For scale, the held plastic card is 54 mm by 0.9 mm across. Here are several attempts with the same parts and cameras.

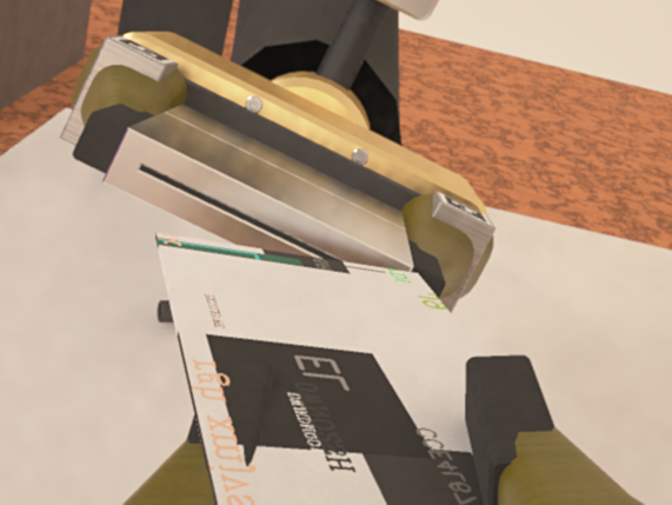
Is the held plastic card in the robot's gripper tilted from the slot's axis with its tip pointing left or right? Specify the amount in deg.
Left, 17 degrees

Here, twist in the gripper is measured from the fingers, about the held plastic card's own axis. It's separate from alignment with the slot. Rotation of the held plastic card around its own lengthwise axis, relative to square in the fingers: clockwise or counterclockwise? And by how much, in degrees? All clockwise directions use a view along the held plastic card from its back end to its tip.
Clockwise, 18 degrees

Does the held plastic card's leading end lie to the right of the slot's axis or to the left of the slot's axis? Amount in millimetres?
Right, 7.9 mm

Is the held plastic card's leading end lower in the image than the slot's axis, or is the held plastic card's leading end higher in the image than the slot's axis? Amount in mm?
Lower, 3.7 mm

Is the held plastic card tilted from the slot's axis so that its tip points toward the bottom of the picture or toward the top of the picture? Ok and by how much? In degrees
Up, 10 degrees

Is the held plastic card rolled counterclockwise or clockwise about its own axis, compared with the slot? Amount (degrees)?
Counterclockwise, 11 degrees

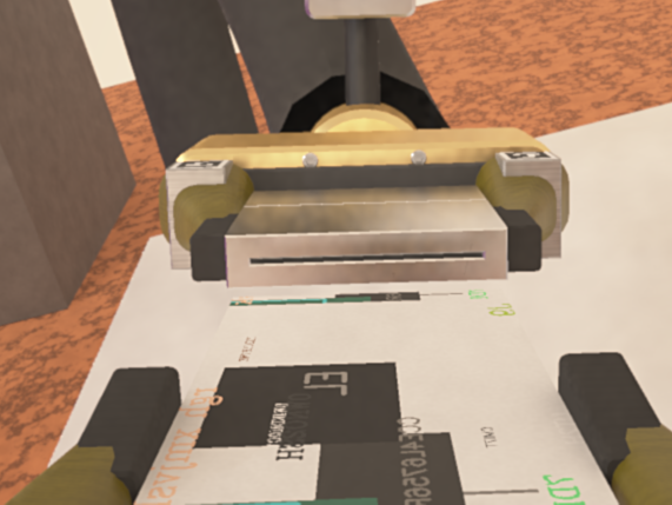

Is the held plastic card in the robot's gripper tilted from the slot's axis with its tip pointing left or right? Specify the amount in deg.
0 degrees

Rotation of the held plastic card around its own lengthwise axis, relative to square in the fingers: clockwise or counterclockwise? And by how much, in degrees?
0 degrees

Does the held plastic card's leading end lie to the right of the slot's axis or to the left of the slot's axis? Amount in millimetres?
0.0 mm

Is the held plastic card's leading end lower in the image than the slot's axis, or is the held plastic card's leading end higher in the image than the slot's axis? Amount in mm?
0.0 mm

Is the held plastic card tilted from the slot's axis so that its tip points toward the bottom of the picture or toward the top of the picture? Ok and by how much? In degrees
0 degrees

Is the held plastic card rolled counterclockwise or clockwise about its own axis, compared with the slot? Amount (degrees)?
0 degrees

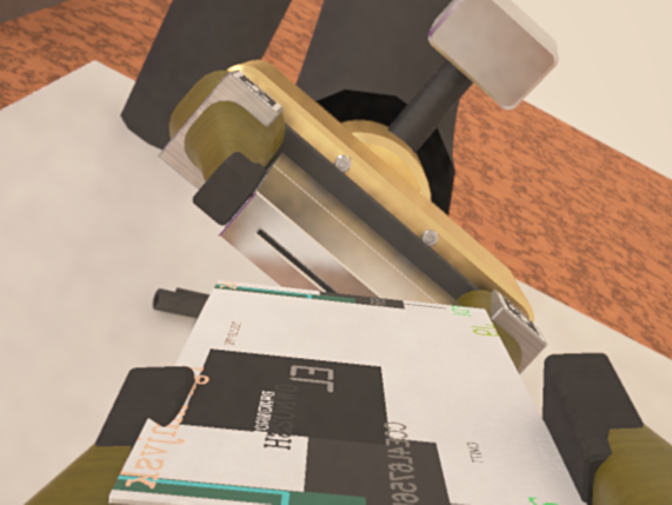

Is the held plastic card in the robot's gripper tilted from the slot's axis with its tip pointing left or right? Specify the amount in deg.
Left, 2 degrees

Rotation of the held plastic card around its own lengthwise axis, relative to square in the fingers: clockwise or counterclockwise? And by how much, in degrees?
Clockwise, 9 degrees

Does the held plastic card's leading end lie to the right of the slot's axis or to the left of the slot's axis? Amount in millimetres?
Left, 0.8 mm

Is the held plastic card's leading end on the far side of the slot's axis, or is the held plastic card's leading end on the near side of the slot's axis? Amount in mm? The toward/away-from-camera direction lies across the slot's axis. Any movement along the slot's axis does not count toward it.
Near side, 6.7 mm

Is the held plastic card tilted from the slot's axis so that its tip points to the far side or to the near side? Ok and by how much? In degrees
Far side, 1 degree

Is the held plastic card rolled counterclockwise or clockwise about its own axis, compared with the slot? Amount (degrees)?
Counterclockwise, 34 degrees

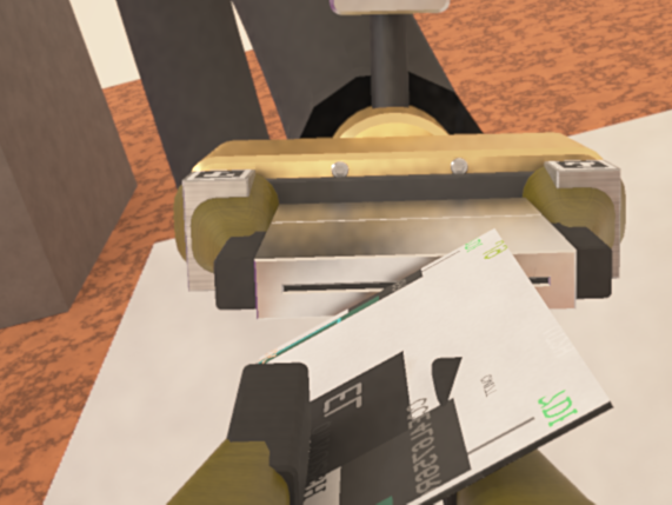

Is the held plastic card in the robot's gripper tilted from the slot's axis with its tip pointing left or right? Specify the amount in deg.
0 degrees

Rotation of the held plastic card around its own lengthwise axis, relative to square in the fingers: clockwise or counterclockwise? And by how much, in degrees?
Counterclockwise, 28 degrees

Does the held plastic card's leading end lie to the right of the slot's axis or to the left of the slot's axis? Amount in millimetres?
Left, 8.1 mm

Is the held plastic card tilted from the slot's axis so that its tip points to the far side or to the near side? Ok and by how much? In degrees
0 degrees

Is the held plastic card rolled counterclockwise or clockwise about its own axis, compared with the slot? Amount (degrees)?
Counterclockwise, 28 degrees

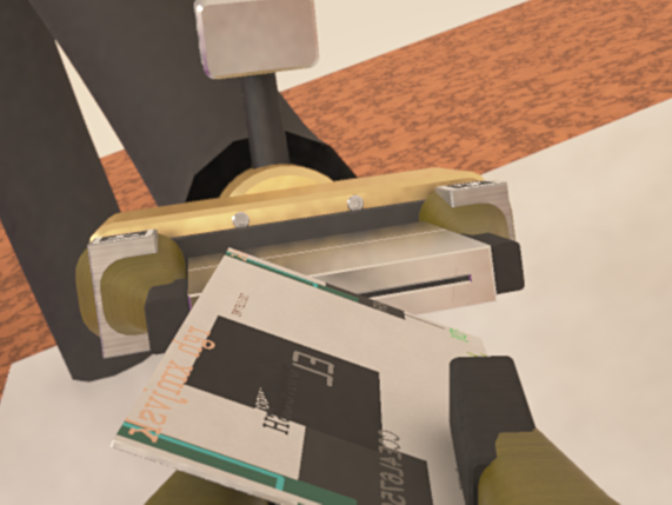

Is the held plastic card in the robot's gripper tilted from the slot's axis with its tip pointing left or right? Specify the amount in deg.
Right, 11 degrees

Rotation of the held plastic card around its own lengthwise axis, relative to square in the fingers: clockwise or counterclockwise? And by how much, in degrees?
Clockwise, 22 degrees

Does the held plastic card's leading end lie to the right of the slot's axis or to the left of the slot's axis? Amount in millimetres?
Left, 0.5 mm

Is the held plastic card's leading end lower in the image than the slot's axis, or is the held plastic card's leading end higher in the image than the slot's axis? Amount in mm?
Higher, 2.7 mm

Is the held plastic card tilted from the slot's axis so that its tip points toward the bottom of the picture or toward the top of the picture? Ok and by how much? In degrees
Up, 7 degrees

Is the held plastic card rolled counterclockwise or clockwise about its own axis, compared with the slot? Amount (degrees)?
Clockwise, 27 degrees
